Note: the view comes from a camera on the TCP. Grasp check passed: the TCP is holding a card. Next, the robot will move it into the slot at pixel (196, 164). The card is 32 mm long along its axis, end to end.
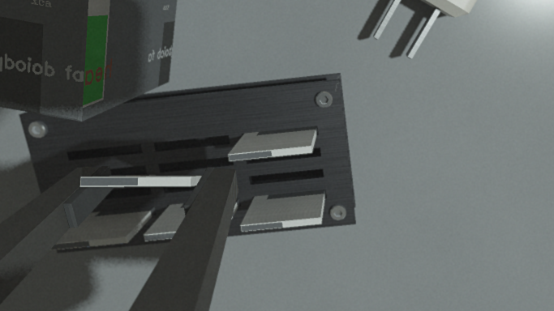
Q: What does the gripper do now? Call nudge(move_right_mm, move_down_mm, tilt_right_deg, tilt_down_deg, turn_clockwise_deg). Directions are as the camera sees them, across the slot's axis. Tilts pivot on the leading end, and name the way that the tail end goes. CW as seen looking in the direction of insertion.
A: nudge(-2.7, 2.8, -2, 21, -6)
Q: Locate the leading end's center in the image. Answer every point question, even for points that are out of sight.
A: x=182, y=179
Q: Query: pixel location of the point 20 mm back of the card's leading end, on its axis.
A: x=156, y=180
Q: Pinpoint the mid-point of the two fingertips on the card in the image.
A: x=160, y=176
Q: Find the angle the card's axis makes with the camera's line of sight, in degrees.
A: 18
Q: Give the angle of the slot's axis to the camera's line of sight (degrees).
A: 28
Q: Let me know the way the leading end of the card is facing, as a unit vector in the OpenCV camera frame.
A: [-0.04, 0.15, 0.99]
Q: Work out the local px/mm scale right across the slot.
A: 3.0
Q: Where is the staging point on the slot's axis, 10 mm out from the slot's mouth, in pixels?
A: x=185, y=176
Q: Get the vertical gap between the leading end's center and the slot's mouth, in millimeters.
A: 19
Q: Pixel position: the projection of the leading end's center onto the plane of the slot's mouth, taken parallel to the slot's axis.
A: x=203, y=156
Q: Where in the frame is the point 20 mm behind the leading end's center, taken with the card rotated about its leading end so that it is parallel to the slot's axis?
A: x=153, y=210
